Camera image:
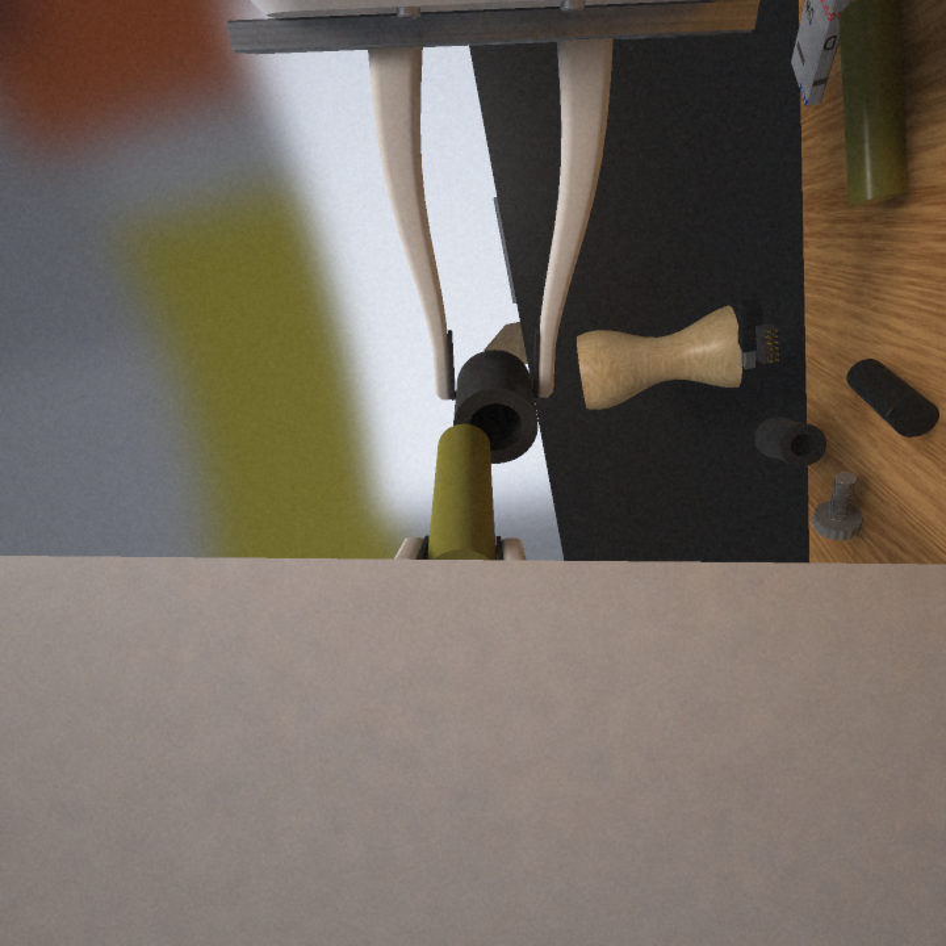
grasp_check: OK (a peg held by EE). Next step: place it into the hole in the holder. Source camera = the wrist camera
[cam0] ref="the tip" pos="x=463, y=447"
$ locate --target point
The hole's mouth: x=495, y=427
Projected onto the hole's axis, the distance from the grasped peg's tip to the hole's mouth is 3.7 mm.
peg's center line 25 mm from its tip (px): x=463, y=493
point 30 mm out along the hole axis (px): x=497, y=482
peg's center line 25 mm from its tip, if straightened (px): x=461, y=494
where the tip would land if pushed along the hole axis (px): x=464, y=441
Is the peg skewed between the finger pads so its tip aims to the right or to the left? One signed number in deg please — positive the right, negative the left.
-1.5
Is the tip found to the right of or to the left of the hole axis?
left
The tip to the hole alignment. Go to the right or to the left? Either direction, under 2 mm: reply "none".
right
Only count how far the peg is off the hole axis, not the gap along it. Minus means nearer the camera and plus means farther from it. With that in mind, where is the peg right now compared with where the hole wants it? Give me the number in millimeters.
+5 mm
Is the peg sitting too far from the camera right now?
Yes
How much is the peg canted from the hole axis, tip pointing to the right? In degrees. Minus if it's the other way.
-0.9
